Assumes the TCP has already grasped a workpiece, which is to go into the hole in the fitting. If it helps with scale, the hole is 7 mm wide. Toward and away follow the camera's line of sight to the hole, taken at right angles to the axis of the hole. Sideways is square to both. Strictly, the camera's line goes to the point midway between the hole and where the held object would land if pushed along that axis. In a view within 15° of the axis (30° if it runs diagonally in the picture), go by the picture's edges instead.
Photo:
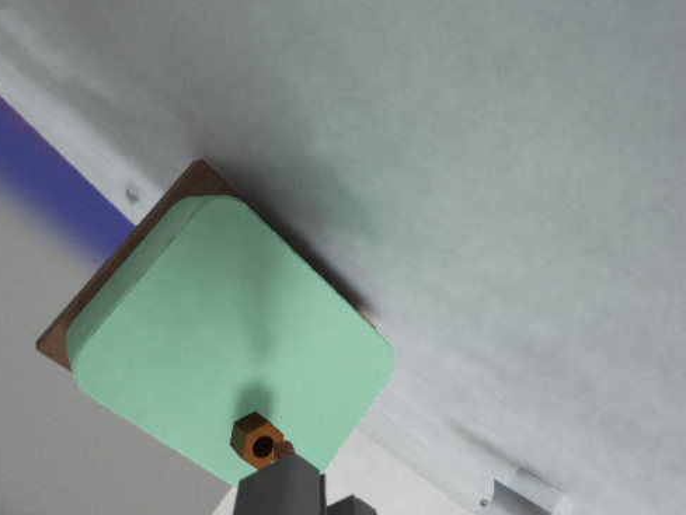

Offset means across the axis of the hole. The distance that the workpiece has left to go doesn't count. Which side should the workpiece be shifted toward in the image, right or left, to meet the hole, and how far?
Left, 3.4 mm

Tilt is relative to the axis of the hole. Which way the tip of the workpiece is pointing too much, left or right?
It points too much to the right.

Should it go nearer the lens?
No

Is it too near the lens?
Yes

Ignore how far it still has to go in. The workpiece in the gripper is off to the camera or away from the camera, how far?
To the camera, 1.7 mm.
